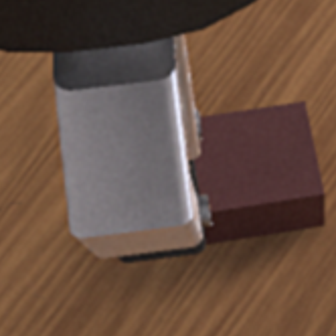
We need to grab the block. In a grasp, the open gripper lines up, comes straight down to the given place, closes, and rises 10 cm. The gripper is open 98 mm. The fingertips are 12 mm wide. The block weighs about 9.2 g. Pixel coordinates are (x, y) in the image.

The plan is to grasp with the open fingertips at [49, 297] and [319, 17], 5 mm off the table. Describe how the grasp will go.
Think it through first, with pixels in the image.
Way in: clear.
The fingers overlap it by 9 mm from their tips.
They meet a corner or a slope.
That's too steep for friction to hold.
Answer: It slips out as the fingers close.
